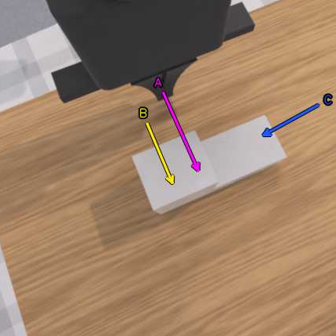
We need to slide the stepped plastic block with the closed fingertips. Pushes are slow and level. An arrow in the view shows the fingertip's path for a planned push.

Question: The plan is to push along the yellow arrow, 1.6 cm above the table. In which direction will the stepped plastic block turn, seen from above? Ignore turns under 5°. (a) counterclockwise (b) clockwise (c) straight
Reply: a
